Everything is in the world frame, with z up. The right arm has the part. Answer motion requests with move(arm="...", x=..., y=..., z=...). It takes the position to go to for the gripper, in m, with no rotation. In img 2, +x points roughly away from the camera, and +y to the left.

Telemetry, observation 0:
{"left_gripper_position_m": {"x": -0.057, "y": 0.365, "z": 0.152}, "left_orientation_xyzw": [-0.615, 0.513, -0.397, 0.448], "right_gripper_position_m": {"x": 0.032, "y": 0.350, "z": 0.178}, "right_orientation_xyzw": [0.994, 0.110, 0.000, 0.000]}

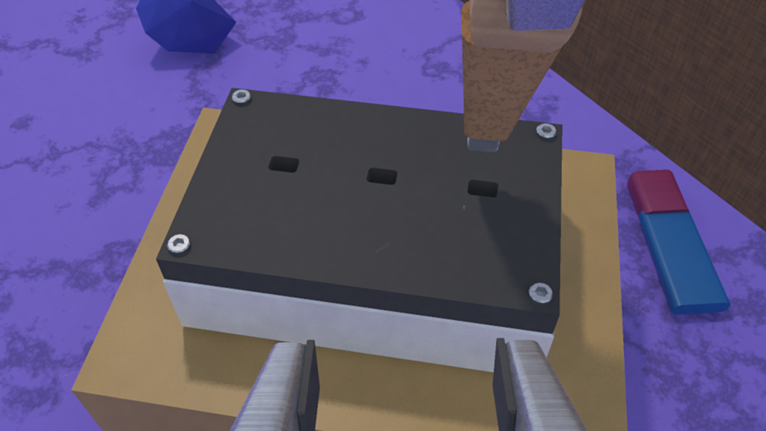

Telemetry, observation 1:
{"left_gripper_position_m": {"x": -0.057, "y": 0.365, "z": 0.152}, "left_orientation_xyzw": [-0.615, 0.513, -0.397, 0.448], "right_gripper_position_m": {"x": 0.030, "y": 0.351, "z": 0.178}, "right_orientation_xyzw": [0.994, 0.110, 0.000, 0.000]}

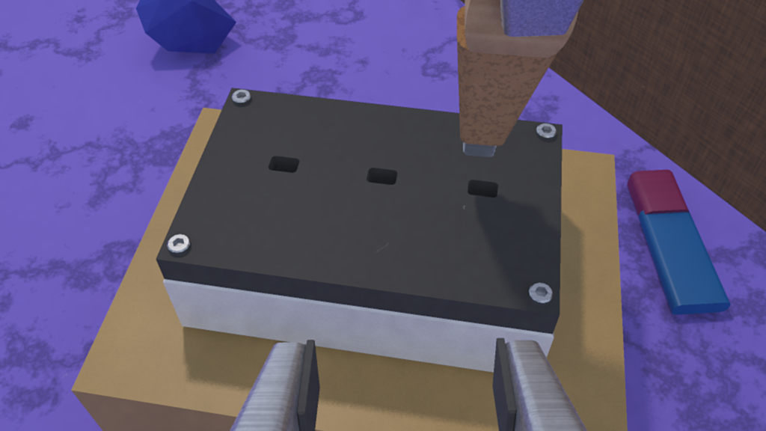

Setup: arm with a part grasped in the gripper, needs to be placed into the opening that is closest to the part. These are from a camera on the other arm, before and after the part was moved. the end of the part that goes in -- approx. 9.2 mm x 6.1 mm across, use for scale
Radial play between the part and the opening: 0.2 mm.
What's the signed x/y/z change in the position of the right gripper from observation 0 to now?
{"x": -0.002, "y": 0.001, "z": 0.000}
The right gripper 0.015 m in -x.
move(arm="right", x=0.015, y=0.351, z=0.178)
